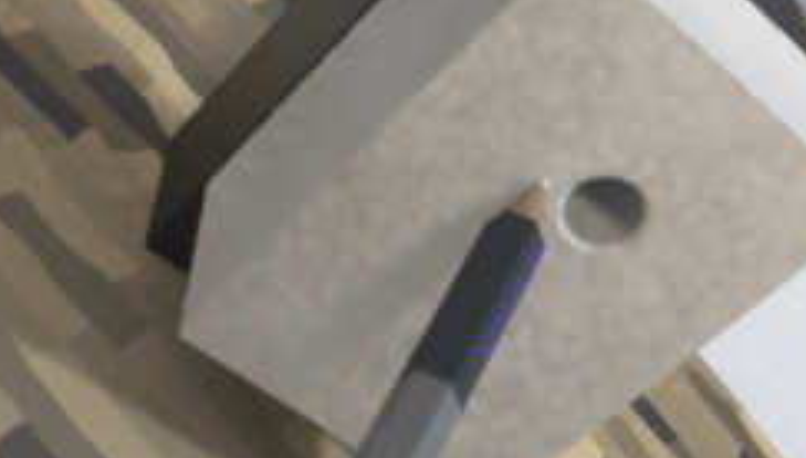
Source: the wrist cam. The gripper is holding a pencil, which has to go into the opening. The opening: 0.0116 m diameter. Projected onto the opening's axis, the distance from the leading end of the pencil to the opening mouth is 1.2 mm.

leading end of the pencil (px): x=546, y=177
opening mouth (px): x=604, y=215
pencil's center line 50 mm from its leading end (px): x=412, y=426
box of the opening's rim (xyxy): [562, 180, 645, 248]
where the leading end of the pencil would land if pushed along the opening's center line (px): x=546, y=172

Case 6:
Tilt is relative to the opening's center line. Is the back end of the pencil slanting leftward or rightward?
It slants leftward.

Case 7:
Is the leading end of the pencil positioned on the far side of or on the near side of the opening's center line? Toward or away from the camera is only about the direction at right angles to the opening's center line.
near side

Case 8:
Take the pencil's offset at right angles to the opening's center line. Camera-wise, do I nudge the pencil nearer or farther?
farther
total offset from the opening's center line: 11 mm
